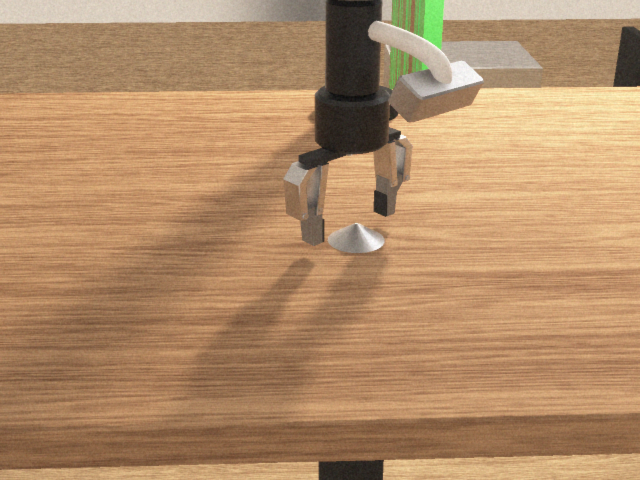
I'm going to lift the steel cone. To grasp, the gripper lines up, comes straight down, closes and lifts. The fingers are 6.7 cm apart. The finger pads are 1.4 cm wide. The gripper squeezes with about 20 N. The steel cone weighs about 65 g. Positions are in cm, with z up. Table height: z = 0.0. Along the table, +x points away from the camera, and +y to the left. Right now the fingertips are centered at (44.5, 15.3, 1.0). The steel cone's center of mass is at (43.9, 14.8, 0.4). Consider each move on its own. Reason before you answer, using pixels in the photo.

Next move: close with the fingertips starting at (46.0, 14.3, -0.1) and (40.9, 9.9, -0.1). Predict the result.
Open fingertips: (360, 229) and (420, 258)
Their height above the table: -0.1 cm
Way in: a finger hits the steel cone at (354, 226).
Answer: A finger hits the steel cone on the way in.

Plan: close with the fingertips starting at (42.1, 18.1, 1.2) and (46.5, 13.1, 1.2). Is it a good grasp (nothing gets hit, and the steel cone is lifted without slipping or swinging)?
Open fingertips: (314, 237) and (375, 212)
Their height above the table: 1.2 cm
Way in: clear.
The fingers overlap it by 0.3 cm from their tips.
They meet a corner or a slope.
That's too steep for friction to hold.
Answer: No
